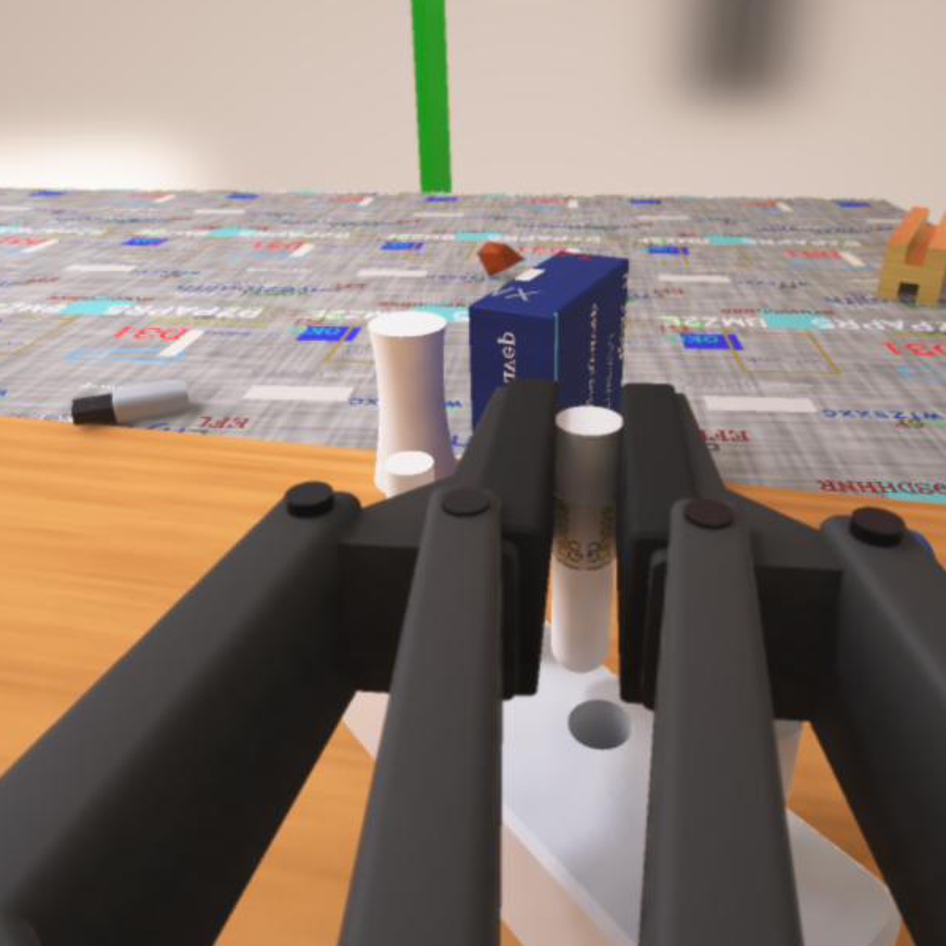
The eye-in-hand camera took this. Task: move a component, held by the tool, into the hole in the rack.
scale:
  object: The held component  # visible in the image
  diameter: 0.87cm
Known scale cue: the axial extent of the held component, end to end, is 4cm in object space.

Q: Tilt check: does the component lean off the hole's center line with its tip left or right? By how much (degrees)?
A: 0°
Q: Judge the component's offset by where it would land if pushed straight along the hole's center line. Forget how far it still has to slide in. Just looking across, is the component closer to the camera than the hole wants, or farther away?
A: farther away
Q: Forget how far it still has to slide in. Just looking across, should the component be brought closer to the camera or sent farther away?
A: closer
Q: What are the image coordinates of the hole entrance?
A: (599, 723)
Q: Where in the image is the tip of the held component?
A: (579, 664)
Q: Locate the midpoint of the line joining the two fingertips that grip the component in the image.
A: (587, 449)
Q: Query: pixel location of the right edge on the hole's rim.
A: (632, 726)
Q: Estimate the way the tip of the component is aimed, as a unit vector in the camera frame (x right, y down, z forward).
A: [0.00, 0.91, 0.42]
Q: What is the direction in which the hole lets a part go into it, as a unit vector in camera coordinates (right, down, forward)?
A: [0.00, 0.91, 0.42]
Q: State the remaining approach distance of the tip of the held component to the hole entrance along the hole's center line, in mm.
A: 5 mm
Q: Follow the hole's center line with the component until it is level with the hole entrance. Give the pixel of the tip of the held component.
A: (578, 691)
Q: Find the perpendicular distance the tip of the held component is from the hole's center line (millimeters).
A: 7 mm
